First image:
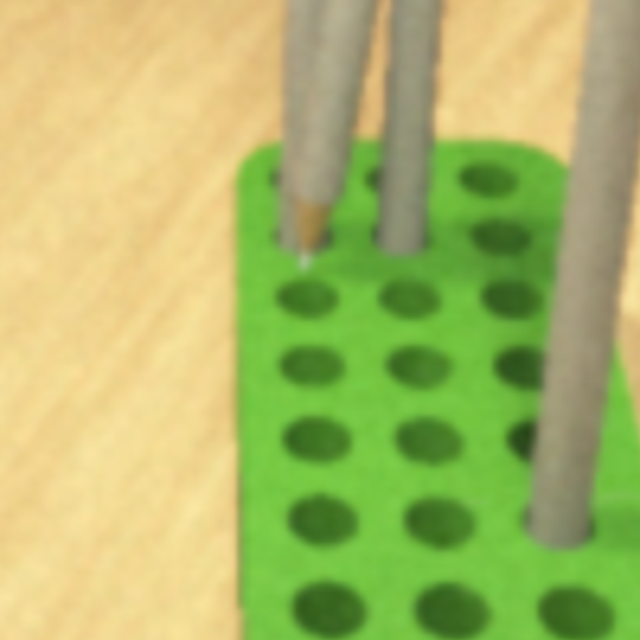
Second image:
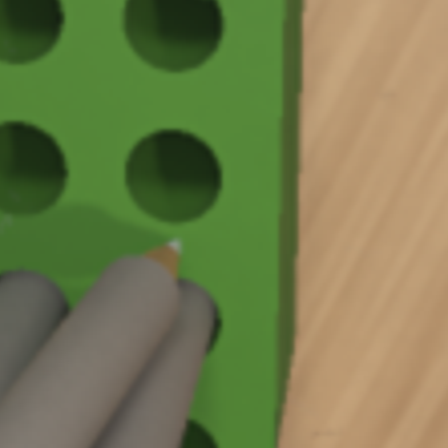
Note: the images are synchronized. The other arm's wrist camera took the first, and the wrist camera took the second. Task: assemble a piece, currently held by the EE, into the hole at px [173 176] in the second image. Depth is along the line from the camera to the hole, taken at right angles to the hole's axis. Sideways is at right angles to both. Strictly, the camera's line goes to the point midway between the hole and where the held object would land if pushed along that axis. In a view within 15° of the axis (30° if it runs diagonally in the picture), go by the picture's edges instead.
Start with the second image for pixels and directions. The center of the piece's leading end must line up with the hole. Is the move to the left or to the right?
left
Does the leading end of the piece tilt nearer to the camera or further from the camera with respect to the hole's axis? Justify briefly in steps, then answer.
Leading end at (176, 243)
30 mm back along its center line: (89, 363)
If it were straight, that would be at (132, 363)
The difference has a component of 17.2 px further from the camera
At about 11.52 px/mm, that's 17.2 / 11.52 = 1.5 mm
Its rear end leans asin(1.5 / 30) = 3° that way, so its leading end points nearer to the camera
So: nearer
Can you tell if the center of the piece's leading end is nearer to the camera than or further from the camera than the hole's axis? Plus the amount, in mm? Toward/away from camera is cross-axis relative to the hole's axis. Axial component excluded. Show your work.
The second image: leading end at (176, 243), hole at (173, 176)
The first image: leading end at (303, 268), hole at (307, 298)
Let g be the gap along the axis, d the offset away from the second image's camera, and s the offset to the right in the second image
s ≈ 2.5 mm
In the second image it looks 5.6 mm out along the axis: 0.31 g + 0.95 d - 0.02 s = 5.6
In the first image it looks 4.2 mm out along the axis: 0.77 g + 0.61 d + 0.18 s = 4.2
Solving: g = 0.2 mm, d = 5.9 mm
So: further, 5.9 mm
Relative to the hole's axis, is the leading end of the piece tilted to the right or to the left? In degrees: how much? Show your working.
Leading end at (176, 243)
30 mm back along its center line: (89, 363)
If it were straight, that would be at (132, 363)
The difference has a component of 40.1 px to the left
At about 12.73 px/mm, that's 40.1 / 12.73 = 3.2 mm
Its rear end leans asin(3.2 / 30) = 6° that way, so its leading end points to the right
So: right, 6°
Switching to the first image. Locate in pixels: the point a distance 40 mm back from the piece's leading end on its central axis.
(346, 31)
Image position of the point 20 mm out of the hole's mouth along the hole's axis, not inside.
(311, 183)
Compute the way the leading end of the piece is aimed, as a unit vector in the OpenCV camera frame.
[-0.08, 0.84, 0.53]
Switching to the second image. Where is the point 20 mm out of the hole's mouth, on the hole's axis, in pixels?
(145, 245)
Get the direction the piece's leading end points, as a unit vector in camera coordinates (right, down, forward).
[0.12, -0.42, 0.90]
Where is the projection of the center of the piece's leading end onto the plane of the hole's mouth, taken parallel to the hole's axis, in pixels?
(176, 243)
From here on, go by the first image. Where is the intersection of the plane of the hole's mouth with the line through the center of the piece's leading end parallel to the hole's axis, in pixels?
(303, 270)
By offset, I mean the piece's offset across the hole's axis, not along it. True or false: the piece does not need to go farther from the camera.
True
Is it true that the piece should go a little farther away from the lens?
No
